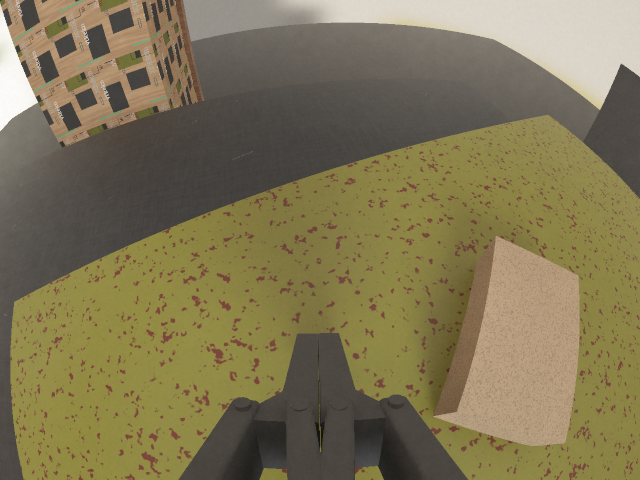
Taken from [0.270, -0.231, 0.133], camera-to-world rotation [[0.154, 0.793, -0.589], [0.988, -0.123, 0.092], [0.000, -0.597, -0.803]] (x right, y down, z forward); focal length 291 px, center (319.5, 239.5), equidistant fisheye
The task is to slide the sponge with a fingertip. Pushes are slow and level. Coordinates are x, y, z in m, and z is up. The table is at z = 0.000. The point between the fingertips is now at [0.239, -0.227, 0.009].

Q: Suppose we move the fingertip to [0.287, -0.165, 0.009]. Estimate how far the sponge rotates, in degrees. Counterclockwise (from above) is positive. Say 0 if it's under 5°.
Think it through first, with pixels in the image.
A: The push goes from [318, 354] to [478, 424].
In the image, it goes mostly right.
The center of mass is at [521, 341]. Projected to the push's height, it's at [517, 343].
The push's line passes below the center of mass.
Pushing right, below the center of mass, turns it counterclockwise.
Answer: 23
